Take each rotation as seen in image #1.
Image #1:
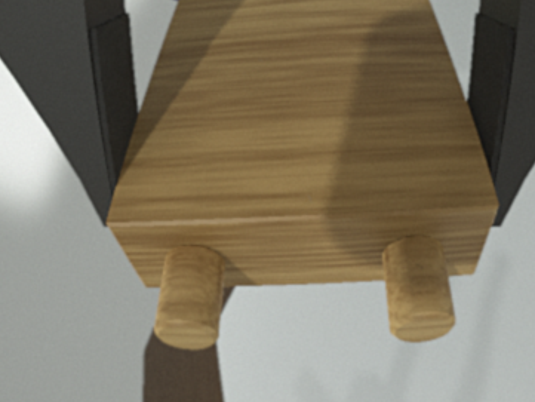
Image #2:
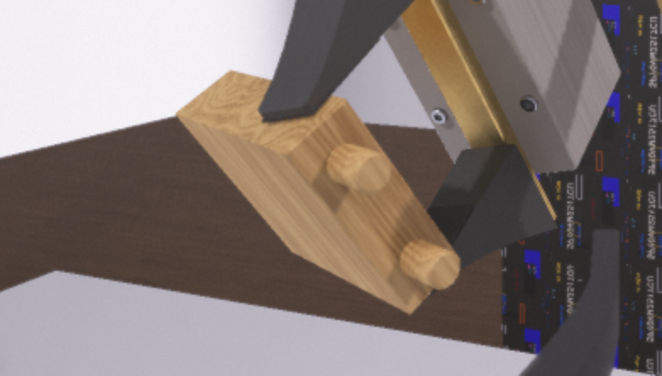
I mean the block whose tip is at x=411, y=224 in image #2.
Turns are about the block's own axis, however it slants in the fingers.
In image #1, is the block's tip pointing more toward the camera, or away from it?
toward
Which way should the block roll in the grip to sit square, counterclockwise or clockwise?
clockwise
